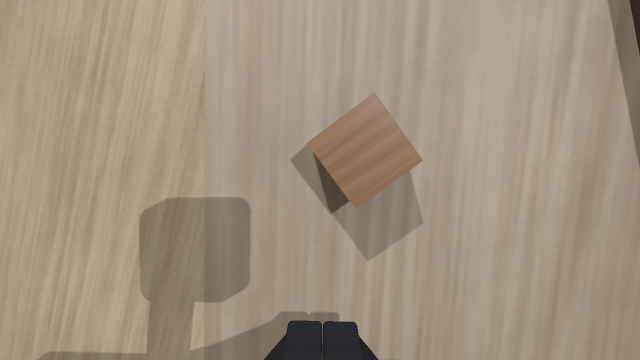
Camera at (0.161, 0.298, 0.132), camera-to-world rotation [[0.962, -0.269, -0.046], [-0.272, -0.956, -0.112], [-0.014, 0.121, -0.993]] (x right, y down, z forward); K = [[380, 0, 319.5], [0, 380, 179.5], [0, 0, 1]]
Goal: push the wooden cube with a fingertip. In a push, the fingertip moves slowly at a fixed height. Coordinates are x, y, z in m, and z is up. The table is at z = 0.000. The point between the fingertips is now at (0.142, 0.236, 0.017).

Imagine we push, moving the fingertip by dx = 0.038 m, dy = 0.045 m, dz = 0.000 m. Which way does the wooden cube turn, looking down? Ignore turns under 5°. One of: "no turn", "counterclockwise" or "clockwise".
counterclockwise
